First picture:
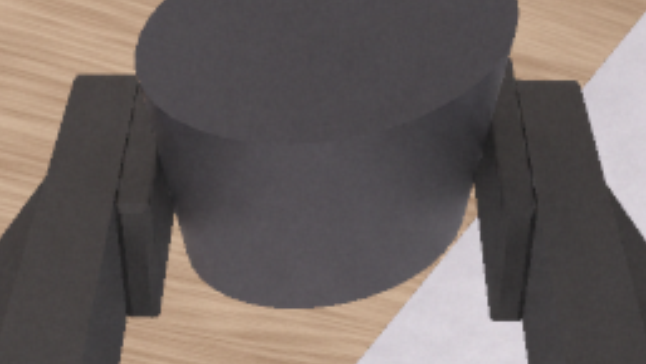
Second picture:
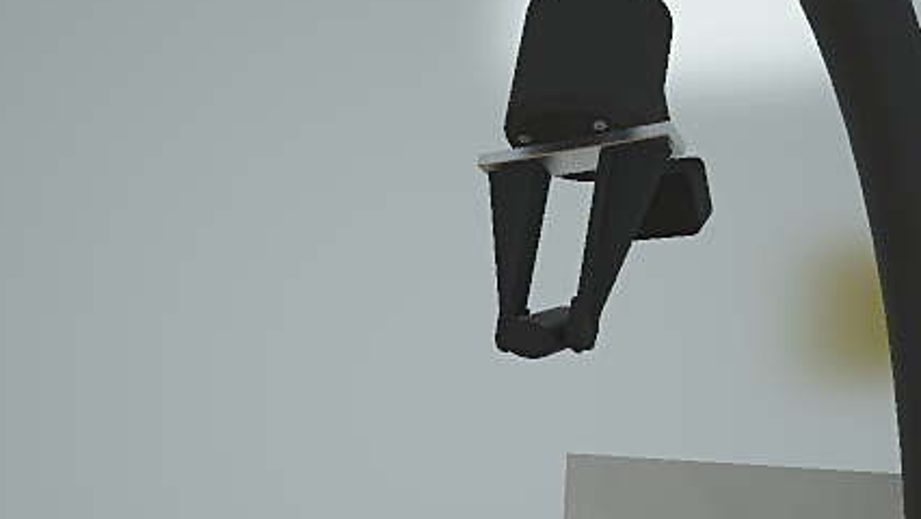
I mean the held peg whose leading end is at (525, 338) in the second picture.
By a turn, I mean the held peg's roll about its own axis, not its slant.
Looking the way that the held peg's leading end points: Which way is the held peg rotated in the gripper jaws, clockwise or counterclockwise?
Counterclockwise

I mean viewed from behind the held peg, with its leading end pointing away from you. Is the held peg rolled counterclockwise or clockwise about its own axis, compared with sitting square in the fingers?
Counterclockwise

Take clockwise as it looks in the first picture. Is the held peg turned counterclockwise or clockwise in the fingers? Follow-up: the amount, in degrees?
Counterclockwise, 13 degrees
